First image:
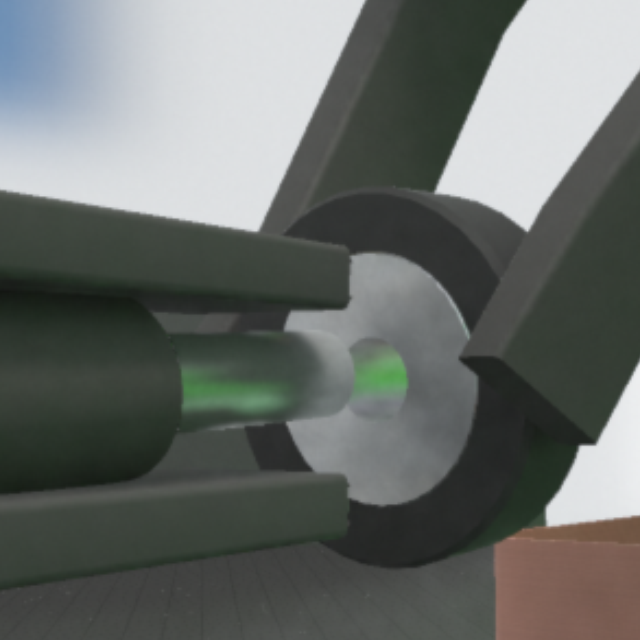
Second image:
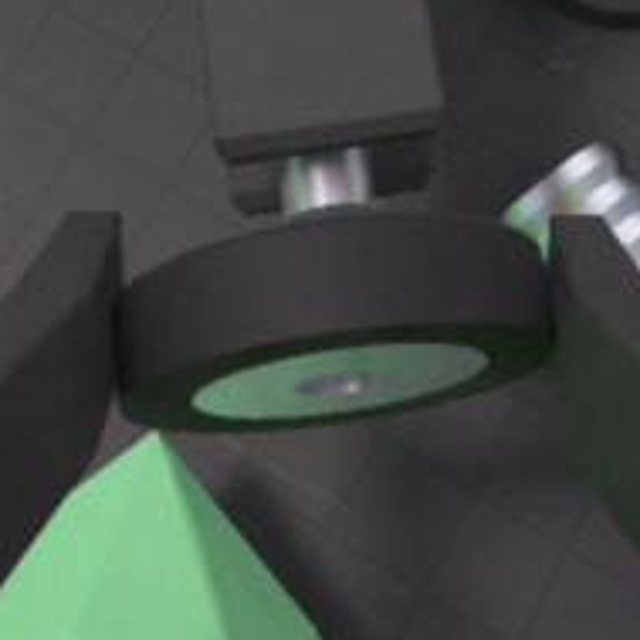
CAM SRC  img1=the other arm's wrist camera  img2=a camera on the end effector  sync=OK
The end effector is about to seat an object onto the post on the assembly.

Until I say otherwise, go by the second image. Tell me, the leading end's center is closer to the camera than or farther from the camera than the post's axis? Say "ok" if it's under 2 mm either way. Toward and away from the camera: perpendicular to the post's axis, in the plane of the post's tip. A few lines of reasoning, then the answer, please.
The second image: leading end at (327, 280), post at (330, 218)
The first image: leading end at (372, 380), post at (320, 373)
Let g be the gap along the axis, d the offset away from the second image's camera, and s the offset to the right in the second image
s ≈ -1.2 mm
In the second image it looks 6.0 mm out along the axis: 0.96 g + 0.29 d = 6.0
In the first image it looks 1.1 mm across the axis (down is positive): 1.0 d - 0.07 s = 1.1
Solving: g = 5.9 mm, d = 1.0 mm
Answer: ok
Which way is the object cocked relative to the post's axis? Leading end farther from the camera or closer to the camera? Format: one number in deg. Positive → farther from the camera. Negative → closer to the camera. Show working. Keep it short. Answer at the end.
If it were straight, the object would be seen about 75° from end-on
It's seen about 75° from end-on
Its tail end leans 75 - 75 = 0°
Answer: 0
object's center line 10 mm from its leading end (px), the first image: (437, 375)
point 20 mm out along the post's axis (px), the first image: (451, 365)
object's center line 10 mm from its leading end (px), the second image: (340, 381)
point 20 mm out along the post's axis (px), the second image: (360, 419)
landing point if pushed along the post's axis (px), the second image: (319, 222)
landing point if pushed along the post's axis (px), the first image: (330, 383)
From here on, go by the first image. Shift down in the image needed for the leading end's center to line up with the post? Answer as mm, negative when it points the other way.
-1.1
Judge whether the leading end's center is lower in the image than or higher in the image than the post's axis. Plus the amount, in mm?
lower, 1.1 mm
